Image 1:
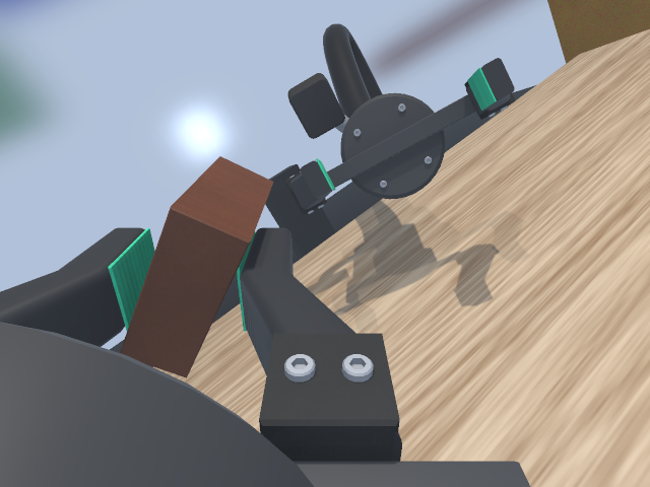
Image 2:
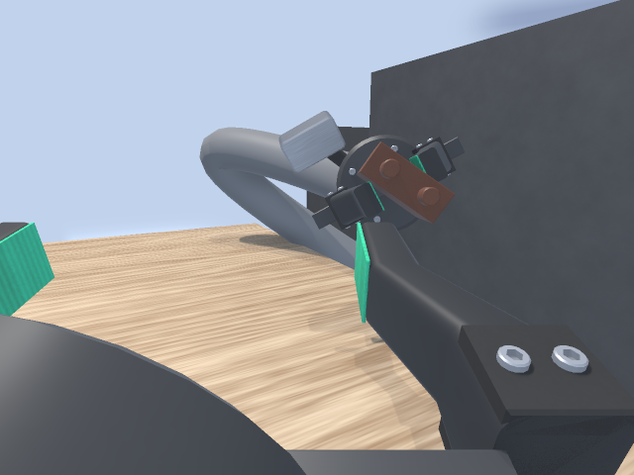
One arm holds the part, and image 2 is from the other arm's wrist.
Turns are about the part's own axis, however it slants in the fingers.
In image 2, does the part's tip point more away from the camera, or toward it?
Toward
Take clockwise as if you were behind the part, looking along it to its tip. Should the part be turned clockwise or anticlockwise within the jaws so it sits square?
Anticlockwise
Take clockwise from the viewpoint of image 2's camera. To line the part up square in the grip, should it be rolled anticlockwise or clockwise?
Clockwise
